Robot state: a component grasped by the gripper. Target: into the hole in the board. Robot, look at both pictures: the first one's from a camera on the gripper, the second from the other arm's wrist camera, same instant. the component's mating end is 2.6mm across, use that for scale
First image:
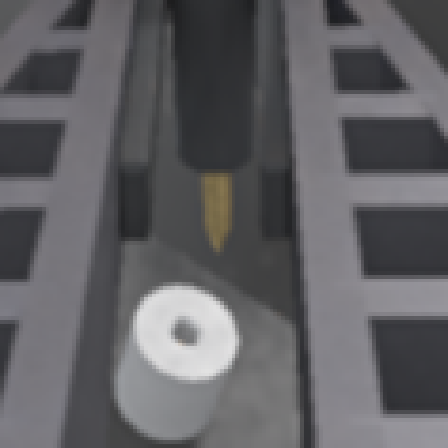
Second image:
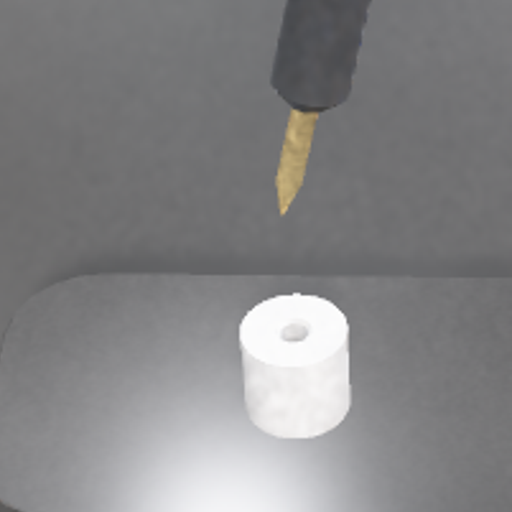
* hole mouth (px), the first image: (186, 331)
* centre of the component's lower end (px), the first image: (218, 249)
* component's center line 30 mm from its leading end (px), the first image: (213, 32)
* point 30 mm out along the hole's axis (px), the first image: (253, 136)
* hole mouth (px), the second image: (293, 330)
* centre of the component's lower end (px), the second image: (281, 213)
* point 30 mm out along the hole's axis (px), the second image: (280, 100)
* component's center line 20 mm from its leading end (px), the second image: (319, 44)
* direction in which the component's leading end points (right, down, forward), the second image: [-0.20, 0.85, 0.48]
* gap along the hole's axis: 14.8 mm
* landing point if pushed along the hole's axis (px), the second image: (288, 322)
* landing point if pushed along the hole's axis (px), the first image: (186, 342)
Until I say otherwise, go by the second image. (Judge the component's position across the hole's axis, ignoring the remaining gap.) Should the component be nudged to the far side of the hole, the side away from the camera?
No
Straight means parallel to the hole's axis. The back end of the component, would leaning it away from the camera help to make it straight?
No
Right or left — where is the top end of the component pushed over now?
It is pushed over to the right.
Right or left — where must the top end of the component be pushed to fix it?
It must be pushed to the left.
